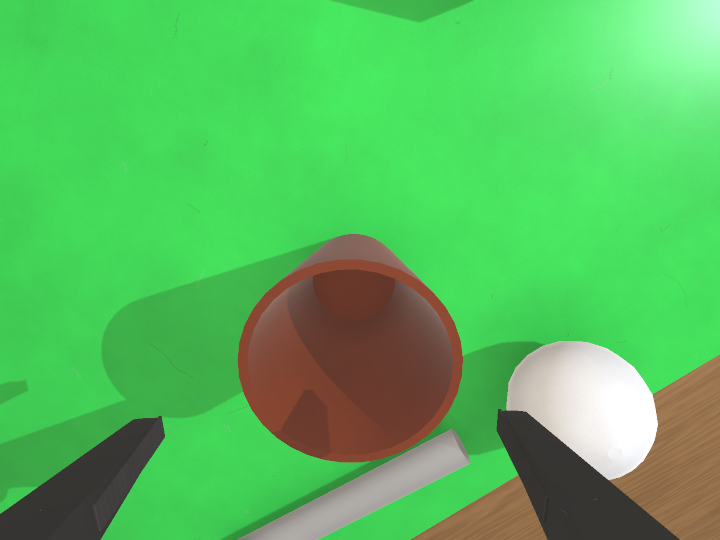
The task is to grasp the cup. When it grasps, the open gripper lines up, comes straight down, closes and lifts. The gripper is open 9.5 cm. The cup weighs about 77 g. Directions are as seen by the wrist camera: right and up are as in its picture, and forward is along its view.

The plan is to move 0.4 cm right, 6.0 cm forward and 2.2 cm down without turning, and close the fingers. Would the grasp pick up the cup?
No
